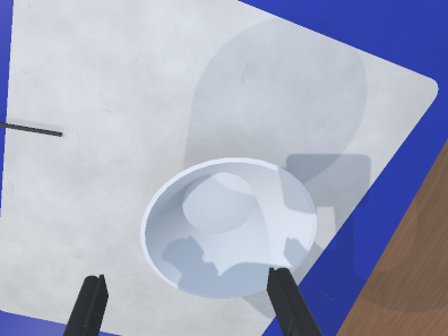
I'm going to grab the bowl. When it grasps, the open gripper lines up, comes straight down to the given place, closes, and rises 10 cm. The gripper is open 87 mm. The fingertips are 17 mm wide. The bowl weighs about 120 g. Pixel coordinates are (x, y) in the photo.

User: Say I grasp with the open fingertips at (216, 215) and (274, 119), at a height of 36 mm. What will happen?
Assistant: It swings in the fingers, since they grip too far from its center of mass.
